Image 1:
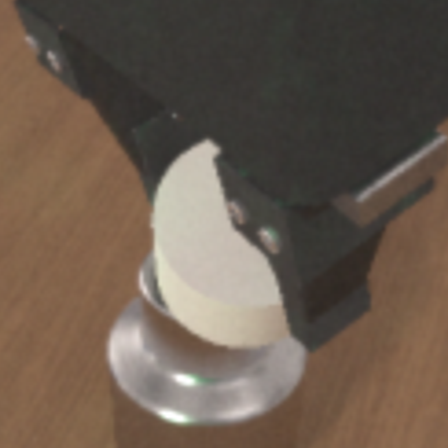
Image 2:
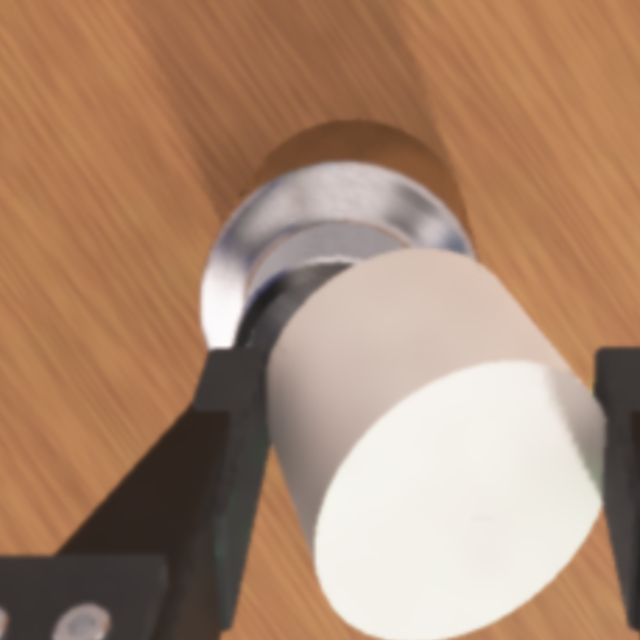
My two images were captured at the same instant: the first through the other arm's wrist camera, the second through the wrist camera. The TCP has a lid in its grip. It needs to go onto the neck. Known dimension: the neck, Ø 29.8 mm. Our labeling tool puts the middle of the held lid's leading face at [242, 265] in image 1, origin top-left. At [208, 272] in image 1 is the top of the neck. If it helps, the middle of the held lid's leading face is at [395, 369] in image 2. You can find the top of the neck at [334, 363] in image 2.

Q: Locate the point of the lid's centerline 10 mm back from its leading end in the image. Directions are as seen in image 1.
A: [244, 247]

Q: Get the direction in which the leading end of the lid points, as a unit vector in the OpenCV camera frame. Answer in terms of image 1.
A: [0.06, 0.24, 0.97]

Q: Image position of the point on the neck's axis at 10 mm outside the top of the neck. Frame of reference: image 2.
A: [329, 395]

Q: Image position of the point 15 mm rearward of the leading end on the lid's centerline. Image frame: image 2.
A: [438, 445]

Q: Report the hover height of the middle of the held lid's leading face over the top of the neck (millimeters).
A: 7.5

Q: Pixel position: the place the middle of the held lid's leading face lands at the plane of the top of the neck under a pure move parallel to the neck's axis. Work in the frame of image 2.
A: [395, 347]

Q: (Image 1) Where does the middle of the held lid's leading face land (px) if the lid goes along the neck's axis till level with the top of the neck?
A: [240, 291]

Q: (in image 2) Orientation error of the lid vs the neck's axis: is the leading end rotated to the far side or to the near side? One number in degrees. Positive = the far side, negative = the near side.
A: -13

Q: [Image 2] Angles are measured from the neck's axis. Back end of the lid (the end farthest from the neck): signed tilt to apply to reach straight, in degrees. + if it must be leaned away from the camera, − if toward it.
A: -13°

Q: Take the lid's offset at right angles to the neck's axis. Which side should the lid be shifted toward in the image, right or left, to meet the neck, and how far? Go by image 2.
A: Left, 8.3 mm

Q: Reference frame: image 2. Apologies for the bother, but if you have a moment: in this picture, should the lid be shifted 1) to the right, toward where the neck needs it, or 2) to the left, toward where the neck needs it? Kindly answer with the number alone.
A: 2

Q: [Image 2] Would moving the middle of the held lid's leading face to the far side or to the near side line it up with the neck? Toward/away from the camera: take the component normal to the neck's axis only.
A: far side

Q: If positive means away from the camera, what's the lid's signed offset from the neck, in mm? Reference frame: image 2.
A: -2.8 mm
